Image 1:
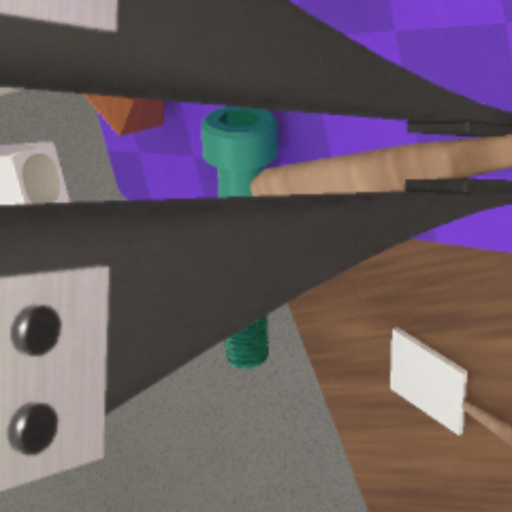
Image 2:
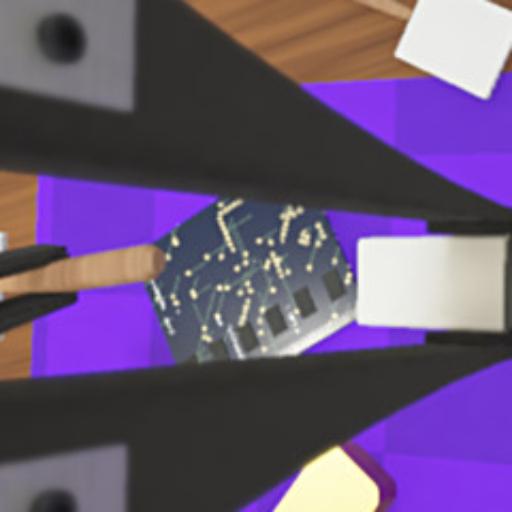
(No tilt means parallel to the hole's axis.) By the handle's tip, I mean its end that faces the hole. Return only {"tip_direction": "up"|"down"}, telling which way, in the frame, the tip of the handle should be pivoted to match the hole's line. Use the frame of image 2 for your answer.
{"tip_direction": "down"}
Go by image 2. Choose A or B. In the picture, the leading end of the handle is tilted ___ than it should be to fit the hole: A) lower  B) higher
B
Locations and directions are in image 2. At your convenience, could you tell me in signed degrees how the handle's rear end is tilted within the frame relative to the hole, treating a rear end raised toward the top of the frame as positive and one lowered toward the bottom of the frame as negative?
-5°
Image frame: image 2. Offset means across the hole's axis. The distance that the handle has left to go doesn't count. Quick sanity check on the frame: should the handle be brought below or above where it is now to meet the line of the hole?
Below
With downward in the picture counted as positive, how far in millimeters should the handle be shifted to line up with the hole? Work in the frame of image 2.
+4.2 mm
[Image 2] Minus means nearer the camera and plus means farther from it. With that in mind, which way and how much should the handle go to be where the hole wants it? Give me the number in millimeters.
+4.3 mm
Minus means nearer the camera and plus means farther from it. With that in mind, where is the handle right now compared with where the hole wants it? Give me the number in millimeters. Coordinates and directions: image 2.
-4.3 mm
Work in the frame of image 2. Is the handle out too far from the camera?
No
